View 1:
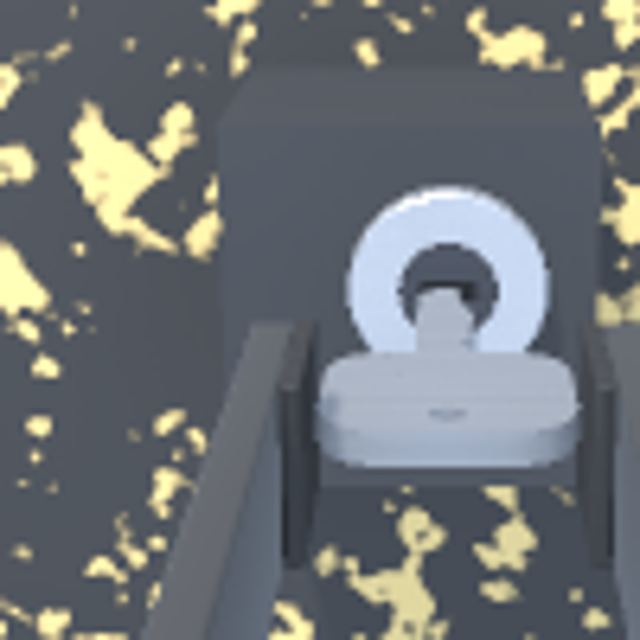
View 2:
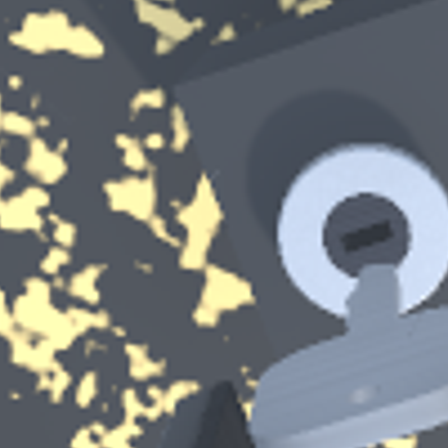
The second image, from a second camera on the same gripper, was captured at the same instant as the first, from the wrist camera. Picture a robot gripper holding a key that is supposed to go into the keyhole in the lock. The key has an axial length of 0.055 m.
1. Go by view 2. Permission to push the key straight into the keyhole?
No. Move the key 0.9 mm left and 2.3 mm closer to the camera. Then push it straight in.
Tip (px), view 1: (448,298)
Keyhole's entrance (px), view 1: (448,291)
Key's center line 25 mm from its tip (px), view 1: (448,357)
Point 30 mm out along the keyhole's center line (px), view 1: (448,359)
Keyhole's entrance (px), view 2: (366,236)
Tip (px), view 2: (371,274)
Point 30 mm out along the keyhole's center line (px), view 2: (364,298)
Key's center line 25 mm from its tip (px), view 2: (370,332)
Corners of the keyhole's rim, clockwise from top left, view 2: (339,235), (388,219), (394,238), (345,253)
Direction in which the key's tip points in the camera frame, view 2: [-0.02, -0.35, 0.94]
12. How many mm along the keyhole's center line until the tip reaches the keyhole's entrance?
Unclear at this size: probably 0 to 16 mm. A closer look would help.
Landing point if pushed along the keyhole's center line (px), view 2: (372,251)
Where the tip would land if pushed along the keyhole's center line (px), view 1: (448,274)
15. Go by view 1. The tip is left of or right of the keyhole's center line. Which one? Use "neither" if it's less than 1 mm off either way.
neither
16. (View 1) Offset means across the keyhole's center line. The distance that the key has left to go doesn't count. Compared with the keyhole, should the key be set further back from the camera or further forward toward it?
Further back
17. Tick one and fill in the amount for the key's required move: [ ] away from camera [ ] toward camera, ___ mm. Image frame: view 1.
Away from camera, 2.4 mm
